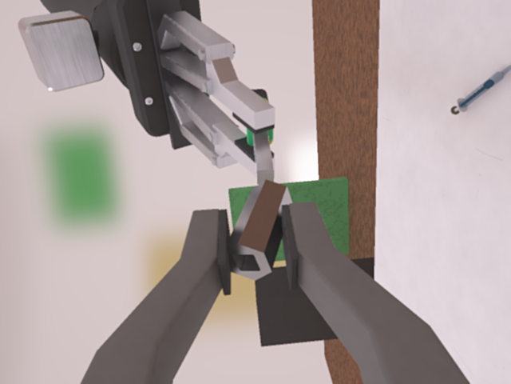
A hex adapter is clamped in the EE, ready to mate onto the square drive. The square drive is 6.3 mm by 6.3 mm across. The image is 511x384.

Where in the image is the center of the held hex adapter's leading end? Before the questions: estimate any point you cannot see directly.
(272, 196)

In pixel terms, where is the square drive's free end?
(265, 177)

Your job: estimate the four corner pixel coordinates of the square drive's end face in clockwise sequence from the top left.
(256, 170), (274, 169), (274, 183), (257, 184)

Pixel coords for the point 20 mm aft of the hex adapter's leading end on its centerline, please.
(256, 236)

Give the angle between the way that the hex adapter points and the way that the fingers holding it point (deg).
19°

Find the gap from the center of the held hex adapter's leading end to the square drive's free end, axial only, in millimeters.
11.3 mm

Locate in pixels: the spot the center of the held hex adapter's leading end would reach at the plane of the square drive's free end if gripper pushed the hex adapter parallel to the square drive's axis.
(269, 177)

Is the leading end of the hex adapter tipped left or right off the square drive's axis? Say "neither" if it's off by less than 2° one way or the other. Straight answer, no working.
Right

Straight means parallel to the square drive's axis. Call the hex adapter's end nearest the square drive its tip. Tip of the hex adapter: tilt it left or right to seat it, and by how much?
Left by 19°

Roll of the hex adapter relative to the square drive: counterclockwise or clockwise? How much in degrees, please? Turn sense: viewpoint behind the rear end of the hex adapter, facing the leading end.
Counterclockwise, 17°

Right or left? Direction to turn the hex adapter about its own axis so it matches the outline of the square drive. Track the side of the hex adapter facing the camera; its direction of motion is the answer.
Right
